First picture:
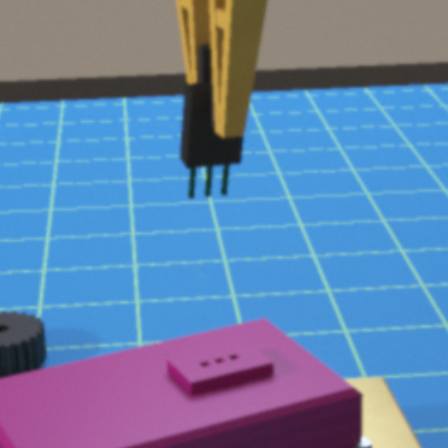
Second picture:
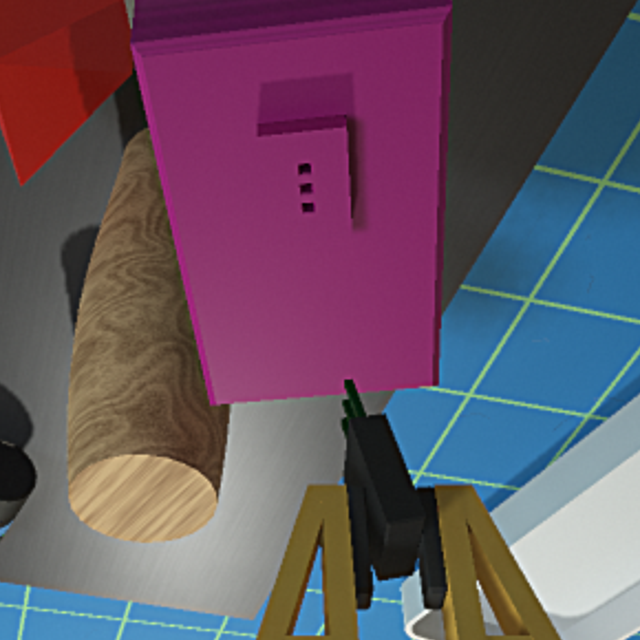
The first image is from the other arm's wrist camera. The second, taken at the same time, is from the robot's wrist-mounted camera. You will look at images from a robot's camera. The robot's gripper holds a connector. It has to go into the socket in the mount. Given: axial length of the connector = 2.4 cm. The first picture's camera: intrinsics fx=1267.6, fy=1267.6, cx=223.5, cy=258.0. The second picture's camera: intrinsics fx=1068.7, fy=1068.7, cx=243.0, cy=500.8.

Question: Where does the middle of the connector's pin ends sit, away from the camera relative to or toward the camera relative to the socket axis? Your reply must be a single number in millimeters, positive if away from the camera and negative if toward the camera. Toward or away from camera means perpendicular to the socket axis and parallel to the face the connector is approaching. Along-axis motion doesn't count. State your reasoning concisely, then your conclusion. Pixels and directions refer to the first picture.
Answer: The first picture: leading end at [207, 195], socket at [219, 360]
The second picture: leading end at [346, 401], socket at [306, 189]
Let g be the gap along the axis, d the offset away from the first picture's camera, and s the offset to the right in the first picture
s ≈ -1.6 mm
In the first picture it looks 33.3 mm out along the axis: 0.9 g + 0.45 d = 33.3
In the second picture it looks 3.4 mm across the axis (right is positive): -0.91 d + 0.41 s = 3.4
Solving: g = 39.2 mm, d = -4.5 mm
Final answer: -4.5
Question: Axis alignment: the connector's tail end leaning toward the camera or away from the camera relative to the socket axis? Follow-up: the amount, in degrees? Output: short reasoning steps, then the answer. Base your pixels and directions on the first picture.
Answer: Leading end at [207, 195]
10 mm back along its center line: [211, 151]
If it were straight, that would be at [206, 148]
The difference has a component of 2.6 px toward the camera
At about 1.47 px/mm, that's 2.6 / 1.47 = 1.8 mm
Its tail end leans asin(1.8 / 10) = 10° that way, so its leading end points away from the camera
Final answer: Toward, 10 degrees
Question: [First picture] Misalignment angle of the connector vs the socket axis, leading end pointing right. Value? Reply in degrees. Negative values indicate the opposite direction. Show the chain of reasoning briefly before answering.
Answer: Leading end at [207, 195]
10 mm back along its center line: [211, 151]
If it were straight, that would be at [206, 148]
The difference has a component of 5.0 px right
At about 5.03 px/mm, that's 5.0 / 5.03 = 1.0 mm
Its tail end leans asin(1.0 / 10) = 6° that way, so its leading end points left
Final answer: -6
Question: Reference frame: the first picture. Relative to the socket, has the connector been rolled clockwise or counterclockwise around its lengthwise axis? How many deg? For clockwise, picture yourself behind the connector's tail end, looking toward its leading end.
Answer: Clockwise, 7 degrees
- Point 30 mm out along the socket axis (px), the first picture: [216, 231]
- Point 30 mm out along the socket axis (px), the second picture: [315, 333]
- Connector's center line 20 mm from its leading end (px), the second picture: [391, 522]
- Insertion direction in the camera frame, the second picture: [0.00, -0.81, 0.59]
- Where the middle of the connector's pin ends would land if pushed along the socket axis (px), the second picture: [330, 205]
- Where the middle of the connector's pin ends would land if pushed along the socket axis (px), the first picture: [212, 370]
